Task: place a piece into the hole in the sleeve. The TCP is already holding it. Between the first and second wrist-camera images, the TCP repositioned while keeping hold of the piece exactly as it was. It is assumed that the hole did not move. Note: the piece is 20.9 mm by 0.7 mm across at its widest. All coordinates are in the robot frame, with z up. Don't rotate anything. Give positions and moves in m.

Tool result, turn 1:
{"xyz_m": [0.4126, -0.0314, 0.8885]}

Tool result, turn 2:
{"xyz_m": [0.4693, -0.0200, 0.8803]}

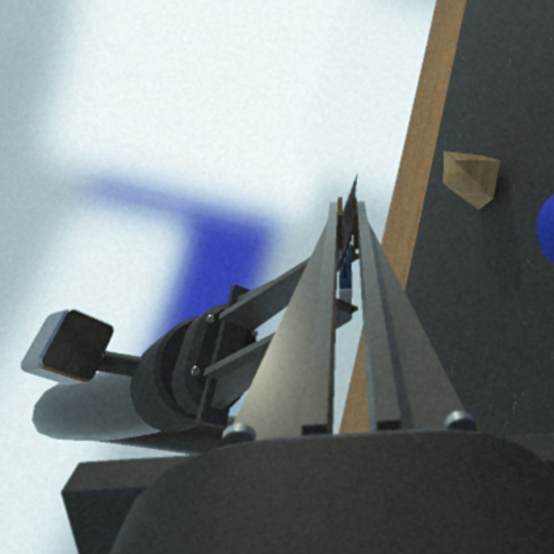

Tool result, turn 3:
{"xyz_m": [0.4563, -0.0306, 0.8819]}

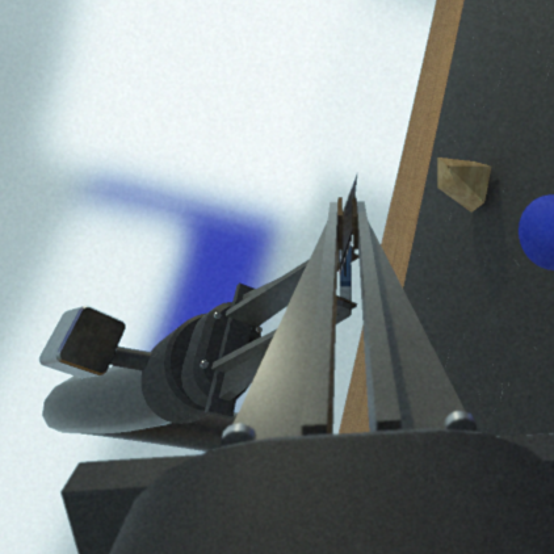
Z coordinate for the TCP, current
0.8819
